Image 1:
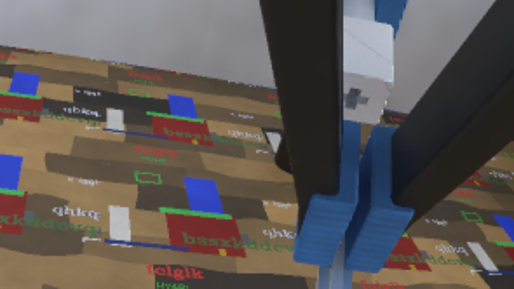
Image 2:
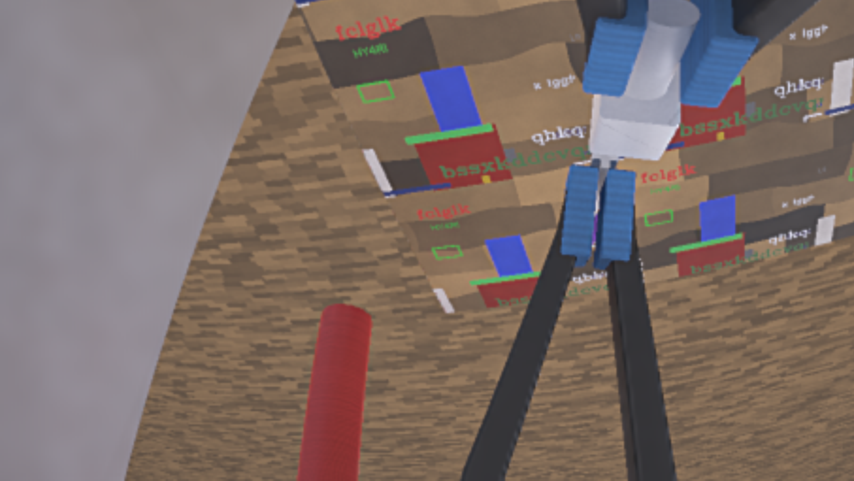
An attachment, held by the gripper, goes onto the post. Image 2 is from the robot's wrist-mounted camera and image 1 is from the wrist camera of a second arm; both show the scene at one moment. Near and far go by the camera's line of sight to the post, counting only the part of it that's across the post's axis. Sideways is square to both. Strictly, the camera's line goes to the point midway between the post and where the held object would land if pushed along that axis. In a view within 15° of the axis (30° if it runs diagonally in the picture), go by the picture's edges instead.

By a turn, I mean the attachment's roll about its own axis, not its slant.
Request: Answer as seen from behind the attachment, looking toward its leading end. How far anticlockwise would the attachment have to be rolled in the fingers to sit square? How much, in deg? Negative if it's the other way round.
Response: 0.0
